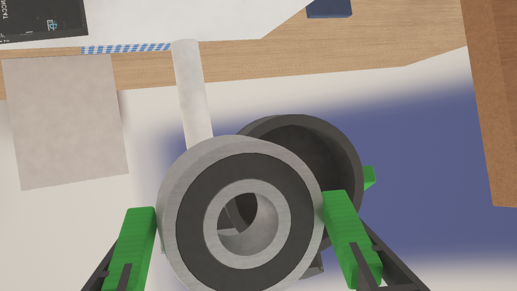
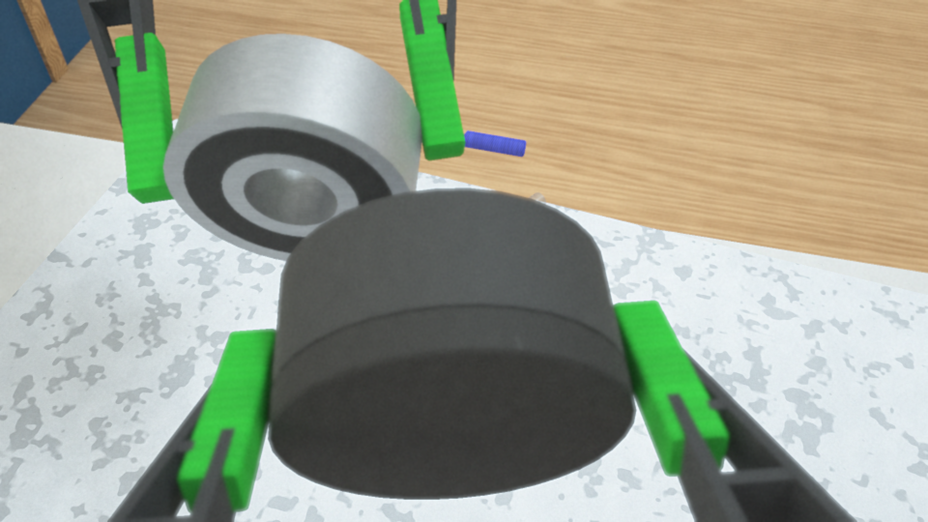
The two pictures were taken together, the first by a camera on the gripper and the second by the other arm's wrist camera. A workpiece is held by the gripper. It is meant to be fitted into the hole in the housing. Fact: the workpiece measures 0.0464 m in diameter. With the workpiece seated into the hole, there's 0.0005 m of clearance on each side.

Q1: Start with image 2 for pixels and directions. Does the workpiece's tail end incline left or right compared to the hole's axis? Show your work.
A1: Leading end at (290, 198)
10 mm back along its center line: (300, 157)
If it were straight, that would be at (293, 159)
The difference has a component of 6.9 px right
At about 5.2 px/mm, that's 6.9 / 5.2 = 1.3 mm
Its tail end leans asin(1.3 / 10) = 7° that way, so its leading end points left
Answer: Right

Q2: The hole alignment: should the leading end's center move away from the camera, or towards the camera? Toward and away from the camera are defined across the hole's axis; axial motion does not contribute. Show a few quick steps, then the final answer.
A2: Image 2: leading end at (290, 198), hole at (444, 292)
Image 1: leading end at (230, 208), hole at (296, 186)
Let g be the gap along the axis, d the offset away from image 2's camera, and s the offset to the right in image 2
s ≈ -27.3 mm
In image 2 it looks 19.8 mm out along the axis: 0.84 g - 0.54 d - 0.07 s = 19.8
In image 1 it looks 16.2 mm across the axis (down is positive): -0.74 d - 0.68 s = 16.2
Solving: g = 23.4 mm, d = 3.2 mm
Answer: Towards

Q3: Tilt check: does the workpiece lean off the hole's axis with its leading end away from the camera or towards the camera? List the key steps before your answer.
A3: Leading end at (290, 198)
10 mm back along its center line: (300, 157)
If it were straight, that would be at (293, 159)
The difference has a component of 2.3 px towards the camera
At about 3.55 px/mm, that's 2.3 / 3.55 = 0.6 mm
Its tail end leans asin(0.6 / 10) = 3° that way, so its leading end points away from the camera
Answer: Away
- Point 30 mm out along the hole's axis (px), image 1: (321, 202)
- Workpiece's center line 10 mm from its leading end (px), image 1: (239, 216)
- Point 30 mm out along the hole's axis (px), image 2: (434, 163)
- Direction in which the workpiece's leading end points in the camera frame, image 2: [-0.06, 0.84, -0.54]
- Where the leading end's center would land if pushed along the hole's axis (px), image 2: (283, 303)
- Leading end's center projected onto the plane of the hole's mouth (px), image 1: (223, 195)

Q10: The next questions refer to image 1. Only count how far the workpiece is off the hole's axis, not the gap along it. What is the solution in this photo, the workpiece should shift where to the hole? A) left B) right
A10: B

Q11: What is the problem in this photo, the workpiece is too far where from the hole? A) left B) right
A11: A
